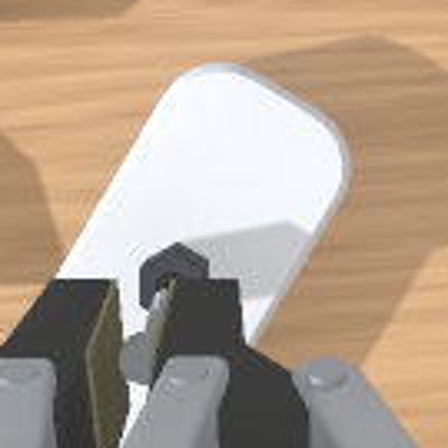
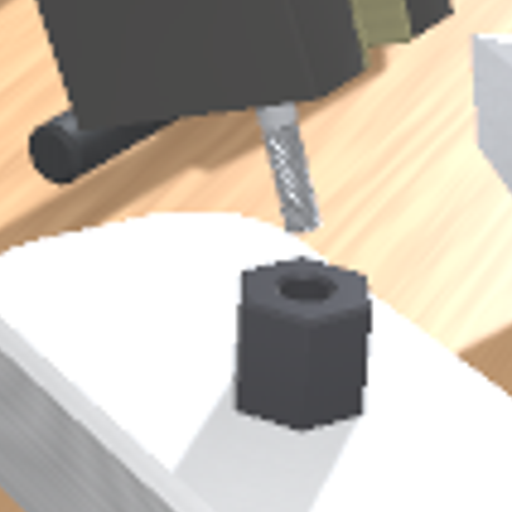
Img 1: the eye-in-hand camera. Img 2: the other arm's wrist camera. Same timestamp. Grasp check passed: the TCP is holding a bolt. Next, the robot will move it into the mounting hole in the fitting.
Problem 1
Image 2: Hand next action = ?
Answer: Tilt the bolt's back end 17° right and 12° toward the camera, pivoting on its tip. Move the bolt 1.1 mm toward the camera. Then guide it straight in.
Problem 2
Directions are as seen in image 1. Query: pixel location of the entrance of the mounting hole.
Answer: (172, 287)
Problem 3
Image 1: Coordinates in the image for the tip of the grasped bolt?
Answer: (164, 298)
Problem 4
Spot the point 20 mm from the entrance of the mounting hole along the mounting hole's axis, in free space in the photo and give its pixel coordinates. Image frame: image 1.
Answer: (159, 313)
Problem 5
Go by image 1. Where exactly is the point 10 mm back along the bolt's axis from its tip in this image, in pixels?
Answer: (153, 336)
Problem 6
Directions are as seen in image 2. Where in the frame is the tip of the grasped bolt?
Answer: (303, 229)
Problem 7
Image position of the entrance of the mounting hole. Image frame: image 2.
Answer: (305, 286)
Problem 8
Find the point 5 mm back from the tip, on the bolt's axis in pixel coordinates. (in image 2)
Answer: (289, 167)
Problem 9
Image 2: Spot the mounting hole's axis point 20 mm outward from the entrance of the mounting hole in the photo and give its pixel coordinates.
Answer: (324, 44)
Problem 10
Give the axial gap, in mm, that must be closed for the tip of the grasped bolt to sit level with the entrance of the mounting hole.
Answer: 4.3 mm
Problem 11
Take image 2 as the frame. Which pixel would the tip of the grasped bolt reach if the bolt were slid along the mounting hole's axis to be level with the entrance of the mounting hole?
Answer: (300, 279)
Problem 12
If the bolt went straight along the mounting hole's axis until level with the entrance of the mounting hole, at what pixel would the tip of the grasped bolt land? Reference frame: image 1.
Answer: (166, 293)
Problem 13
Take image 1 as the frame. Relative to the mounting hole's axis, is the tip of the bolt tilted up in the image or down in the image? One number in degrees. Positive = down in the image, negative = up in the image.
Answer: -20
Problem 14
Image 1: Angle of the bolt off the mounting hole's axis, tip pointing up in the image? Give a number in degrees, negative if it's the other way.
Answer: 20
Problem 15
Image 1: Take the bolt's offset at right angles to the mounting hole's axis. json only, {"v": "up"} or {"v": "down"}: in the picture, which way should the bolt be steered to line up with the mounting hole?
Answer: {"v": "up"}
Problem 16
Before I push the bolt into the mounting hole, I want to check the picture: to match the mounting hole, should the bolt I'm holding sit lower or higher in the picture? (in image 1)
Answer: higher
